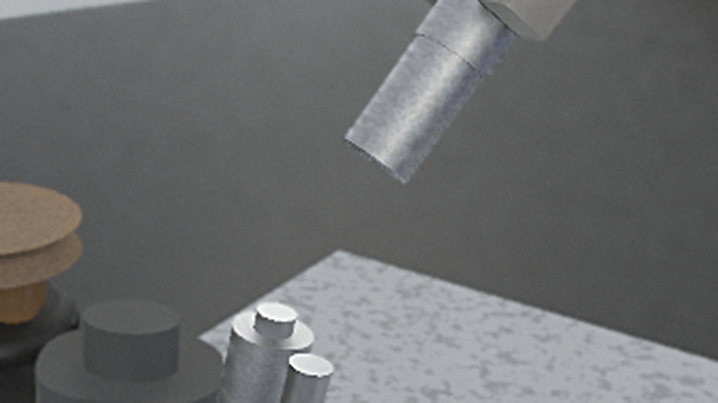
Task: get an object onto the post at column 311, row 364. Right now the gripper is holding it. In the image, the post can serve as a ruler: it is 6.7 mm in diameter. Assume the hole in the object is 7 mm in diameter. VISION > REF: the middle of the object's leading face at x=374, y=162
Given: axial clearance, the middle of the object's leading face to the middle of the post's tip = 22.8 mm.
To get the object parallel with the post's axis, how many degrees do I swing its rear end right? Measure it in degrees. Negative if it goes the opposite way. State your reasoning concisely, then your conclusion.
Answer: Leading end at x=374, y=162
20 mm back along its center line: x=451, y=55
If it were straight, that would be at x=406, y=36
The difference has a component of 49.5 px right
At about 6.45 px/mm, that's 49.5 / 6.45 = 7.7 mm
Its rear end leans asin(7.7 / 20) = 23° that way, so its leading end points left
Answer: -23

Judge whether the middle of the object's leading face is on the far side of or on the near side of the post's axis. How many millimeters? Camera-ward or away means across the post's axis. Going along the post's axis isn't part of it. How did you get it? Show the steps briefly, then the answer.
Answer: Leading end at x=374, y=162, post at x=311, y=364
Gap along the axis ≈ 22.8 mm
Pushed straight on, it lands at x=342, y=286
Its miss has a component of 81.9 px to the far side
Scale that way ≈ 2.5 px/mm
Offset = 81.9 / 2.5 = 32.8 mm
Answer: far side, 32.8 mm

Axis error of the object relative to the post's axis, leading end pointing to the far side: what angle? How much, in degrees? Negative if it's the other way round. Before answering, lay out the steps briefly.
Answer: If it were straight, the object would be seen about 75° from end-on
It's seen about 93° from end-on
Its rear end leans 93 - 75 = 18° to the far side, so its leading end points to the near side
Answer: -18
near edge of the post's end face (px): x=308, y=374
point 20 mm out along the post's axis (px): x=342, y=239
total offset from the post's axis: 32.8 mm
